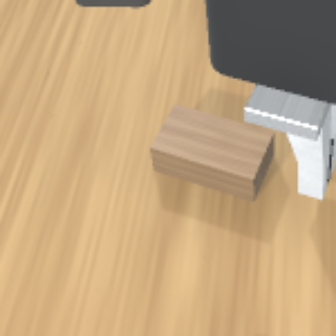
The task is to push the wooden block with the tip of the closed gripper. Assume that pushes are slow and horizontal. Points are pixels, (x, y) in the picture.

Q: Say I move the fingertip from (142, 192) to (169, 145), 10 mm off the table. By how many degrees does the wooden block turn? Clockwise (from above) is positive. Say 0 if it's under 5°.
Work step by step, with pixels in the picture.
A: In the picture, it goes mostly up.
The center of mass is at (213, 151).
The push's line passes left of the center of mass.
Pushing up, left of the center of mass, turns it clockwise.
Answer: 31
